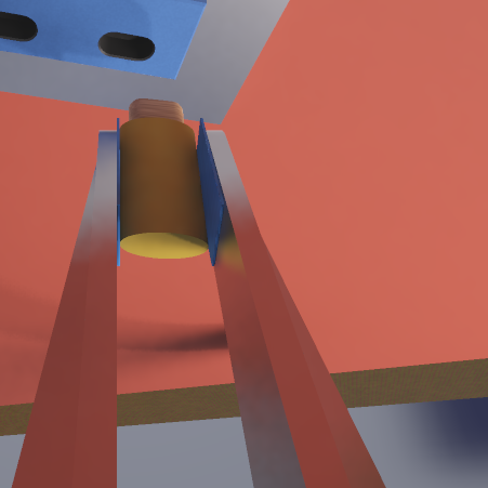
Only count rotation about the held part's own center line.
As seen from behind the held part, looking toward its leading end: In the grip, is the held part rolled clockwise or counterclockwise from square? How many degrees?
Clockwise, 9°
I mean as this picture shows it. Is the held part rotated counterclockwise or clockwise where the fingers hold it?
Clockwise
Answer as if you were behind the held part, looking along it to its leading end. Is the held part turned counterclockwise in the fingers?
No
